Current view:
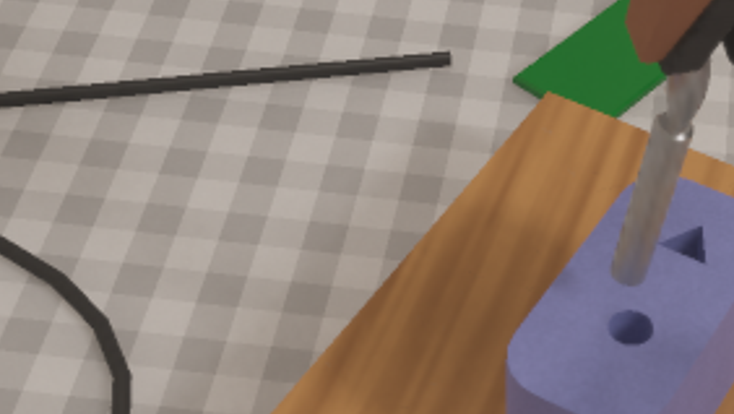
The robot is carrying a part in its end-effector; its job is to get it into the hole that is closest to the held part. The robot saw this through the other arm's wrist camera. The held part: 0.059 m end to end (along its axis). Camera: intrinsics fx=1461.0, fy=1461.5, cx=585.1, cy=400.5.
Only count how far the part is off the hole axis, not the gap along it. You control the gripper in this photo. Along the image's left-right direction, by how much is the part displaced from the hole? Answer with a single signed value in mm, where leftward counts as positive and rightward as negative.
+1.2 mm
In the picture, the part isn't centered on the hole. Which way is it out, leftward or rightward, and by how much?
Leftward, 1.2 mm
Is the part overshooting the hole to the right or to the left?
left
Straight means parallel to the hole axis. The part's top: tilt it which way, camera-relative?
Toward the camera.
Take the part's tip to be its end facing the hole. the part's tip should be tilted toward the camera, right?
no
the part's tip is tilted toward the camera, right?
yes
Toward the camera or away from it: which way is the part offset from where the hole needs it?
Away
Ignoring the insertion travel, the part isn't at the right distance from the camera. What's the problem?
It's too far from the camera.
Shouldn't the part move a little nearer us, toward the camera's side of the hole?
Yes
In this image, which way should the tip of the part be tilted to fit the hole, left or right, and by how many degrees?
Right, 8 degrees
